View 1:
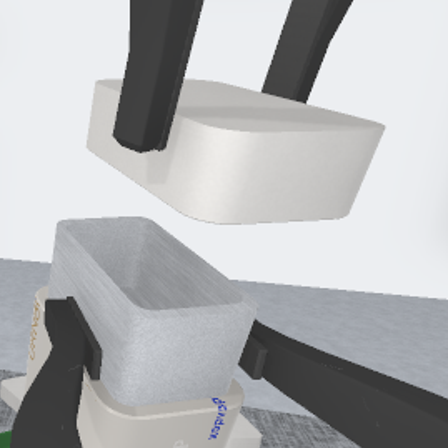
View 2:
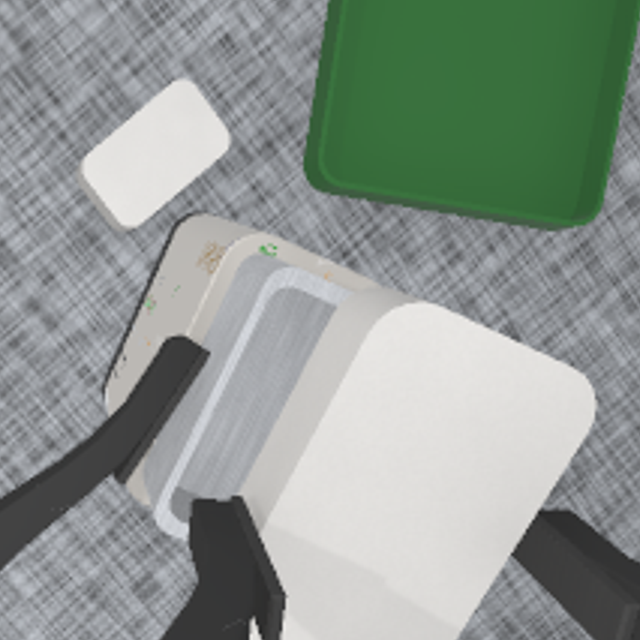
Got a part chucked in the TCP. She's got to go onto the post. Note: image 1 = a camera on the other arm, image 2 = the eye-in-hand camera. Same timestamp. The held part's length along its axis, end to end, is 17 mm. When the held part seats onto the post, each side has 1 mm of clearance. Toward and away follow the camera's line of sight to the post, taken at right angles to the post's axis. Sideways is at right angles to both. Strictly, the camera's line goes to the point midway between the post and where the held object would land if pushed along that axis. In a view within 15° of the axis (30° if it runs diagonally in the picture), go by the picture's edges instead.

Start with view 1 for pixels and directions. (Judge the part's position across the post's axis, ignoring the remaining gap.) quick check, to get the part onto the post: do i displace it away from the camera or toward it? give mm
toward the camera, 4.9 mm
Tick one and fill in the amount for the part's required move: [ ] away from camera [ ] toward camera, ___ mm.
Toward camera, 4.9 mm
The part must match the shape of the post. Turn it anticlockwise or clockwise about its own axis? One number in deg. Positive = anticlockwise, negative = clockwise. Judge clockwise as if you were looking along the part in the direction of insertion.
0.3
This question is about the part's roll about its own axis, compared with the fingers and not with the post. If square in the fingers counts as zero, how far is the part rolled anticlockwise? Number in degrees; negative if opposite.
-21.8
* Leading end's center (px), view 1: (195, 173)
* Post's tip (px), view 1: (143, 257)
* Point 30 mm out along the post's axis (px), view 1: (169, 142)
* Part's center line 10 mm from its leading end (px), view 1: (206, 132)
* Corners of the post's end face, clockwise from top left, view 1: (52, 220), (146, 215), (268, 309), (139, 320)
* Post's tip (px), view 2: (282, 429)
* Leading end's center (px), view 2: (360, 485)
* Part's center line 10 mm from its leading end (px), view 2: (381, 507)
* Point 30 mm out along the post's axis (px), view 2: (328, 481)
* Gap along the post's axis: 22.3 mm
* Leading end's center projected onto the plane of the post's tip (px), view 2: (323, 446)
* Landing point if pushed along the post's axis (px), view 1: (174, 256)
